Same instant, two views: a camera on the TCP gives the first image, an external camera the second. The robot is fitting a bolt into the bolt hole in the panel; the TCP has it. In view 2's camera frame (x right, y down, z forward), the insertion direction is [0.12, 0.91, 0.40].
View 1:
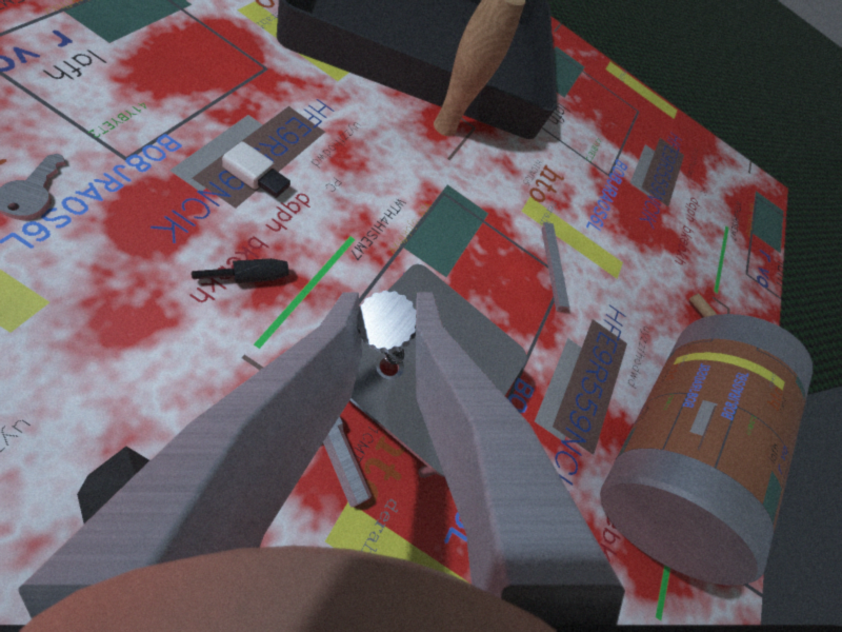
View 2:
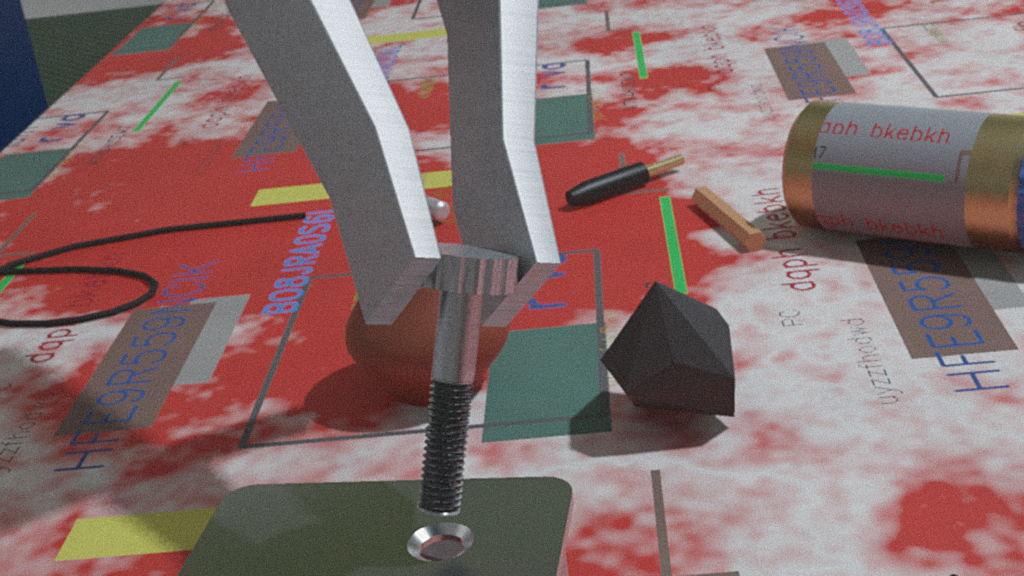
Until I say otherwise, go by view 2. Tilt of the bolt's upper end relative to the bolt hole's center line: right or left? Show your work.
Tip at (438, 510)
30 mm back along its center line: (455, 348)
If it were straight, that would be at (414, 363)
The difference has a component of 44.0 px right
At about 5.68 px/mm, that's 44.0 / 5.68 = 7.7 mm
Its upper end leans asin(7.7 / 30) = 15° that way, so its tip points left
Answer: Right

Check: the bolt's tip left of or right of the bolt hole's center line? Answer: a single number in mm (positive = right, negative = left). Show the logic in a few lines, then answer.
Tip at (438, 510), bolt hole at (440, 541)
Gap along the axis ≈ 7.7 mm
Pushed straight in, it lands at (444, 545)
Its miss has a component of 3.2 px right
Scale that way ≈ 5.44 px/mm
Offset = 3.2 / 5.44 = 0.6 mm
Answer: +0.6

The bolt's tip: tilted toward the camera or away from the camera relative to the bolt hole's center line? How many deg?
Toward, 14 deg

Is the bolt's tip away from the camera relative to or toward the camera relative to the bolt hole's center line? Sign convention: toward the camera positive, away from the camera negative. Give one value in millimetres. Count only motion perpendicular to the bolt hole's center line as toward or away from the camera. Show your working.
View 2: tip at (438, 510), bolt hole at (440, 541)
View 1: tip at (395, 355), bolt hole at (390, 365)
Let g be the gap along the axis, d the offset away from view 2's camera, and s the offset to the right in view 2
s ≈ 0.6 mm
In view 2 it looks 5.6 mm out along the axis: 0.84 g + 0.55 d = 5.6
In view 1 it looks 4.5 mm out along the axis: 0.42 g - 0.87 d - 0.24 s = 4.5
Solving: g = 7.7 mm, d = -1.6 mm
Answer: +1.6
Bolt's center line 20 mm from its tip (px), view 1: (392, 342)
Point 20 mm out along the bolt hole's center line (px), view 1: (403, 348)
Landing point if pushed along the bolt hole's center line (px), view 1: (390, 361)
